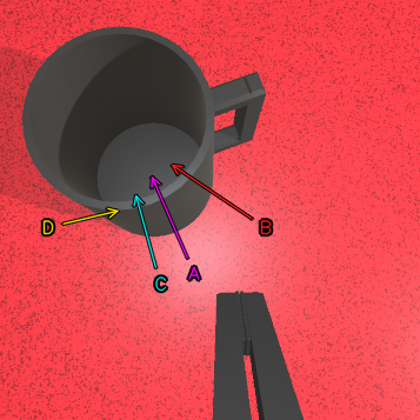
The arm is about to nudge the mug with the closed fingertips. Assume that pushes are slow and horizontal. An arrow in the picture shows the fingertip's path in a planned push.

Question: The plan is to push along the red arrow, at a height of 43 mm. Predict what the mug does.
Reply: It slides along with almost no turn.
